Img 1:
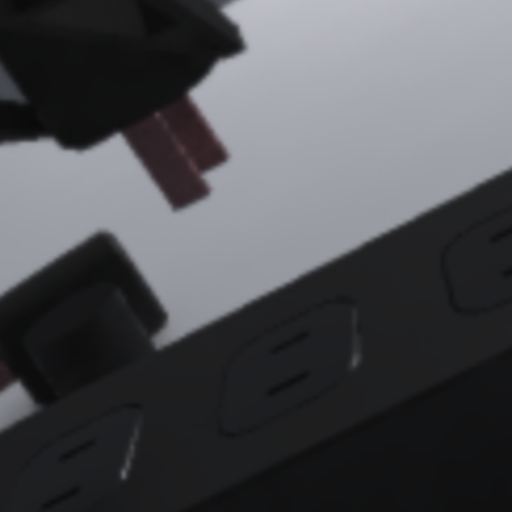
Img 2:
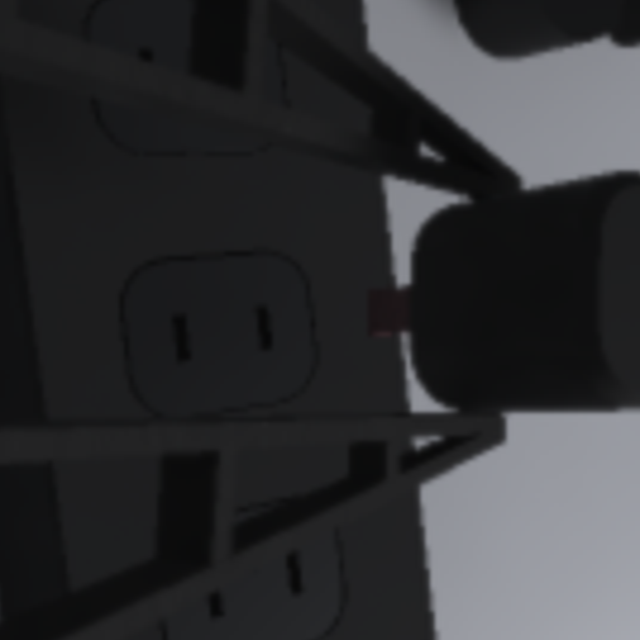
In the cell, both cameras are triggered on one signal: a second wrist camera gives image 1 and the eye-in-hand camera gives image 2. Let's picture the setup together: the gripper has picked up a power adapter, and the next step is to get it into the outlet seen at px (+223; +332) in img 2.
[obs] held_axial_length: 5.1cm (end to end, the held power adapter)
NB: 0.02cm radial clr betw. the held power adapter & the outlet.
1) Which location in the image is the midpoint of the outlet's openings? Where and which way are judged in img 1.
[288, 362]

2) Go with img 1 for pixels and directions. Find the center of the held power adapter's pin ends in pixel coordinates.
[204, 184]

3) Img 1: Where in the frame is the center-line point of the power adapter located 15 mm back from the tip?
[150, 104]

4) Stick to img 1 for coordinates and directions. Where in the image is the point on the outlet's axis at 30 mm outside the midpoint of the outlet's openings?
[183, 196]

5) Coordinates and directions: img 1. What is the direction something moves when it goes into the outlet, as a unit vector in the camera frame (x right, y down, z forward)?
[0.48, 0.84, 0.26]

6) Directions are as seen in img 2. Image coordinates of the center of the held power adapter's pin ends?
[410, 316]

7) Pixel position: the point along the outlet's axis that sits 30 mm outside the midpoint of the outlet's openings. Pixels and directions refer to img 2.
[333, 330]

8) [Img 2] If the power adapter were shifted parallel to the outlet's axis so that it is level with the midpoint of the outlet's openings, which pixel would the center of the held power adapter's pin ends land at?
[313, 320]

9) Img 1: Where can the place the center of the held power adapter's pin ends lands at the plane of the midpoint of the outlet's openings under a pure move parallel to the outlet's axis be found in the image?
[289, 319]

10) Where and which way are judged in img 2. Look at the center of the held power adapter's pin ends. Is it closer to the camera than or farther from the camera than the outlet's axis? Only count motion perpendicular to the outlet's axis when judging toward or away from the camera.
Farther

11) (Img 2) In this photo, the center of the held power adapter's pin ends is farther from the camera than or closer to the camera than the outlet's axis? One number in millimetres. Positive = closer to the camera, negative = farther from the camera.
-14.4

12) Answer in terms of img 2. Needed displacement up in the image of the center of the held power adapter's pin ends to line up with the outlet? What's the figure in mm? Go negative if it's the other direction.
-1.5

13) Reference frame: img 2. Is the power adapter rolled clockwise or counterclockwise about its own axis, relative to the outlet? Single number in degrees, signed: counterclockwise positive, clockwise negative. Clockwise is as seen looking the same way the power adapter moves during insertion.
-10

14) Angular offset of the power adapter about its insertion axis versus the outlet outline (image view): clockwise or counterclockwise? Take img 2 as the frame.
clockwise

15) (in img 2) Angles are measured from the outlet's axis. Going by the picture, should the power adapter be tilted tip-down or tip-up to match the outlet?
tip-up

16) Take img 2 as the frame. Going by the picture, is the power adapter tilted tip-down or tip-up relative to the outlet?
tip-down
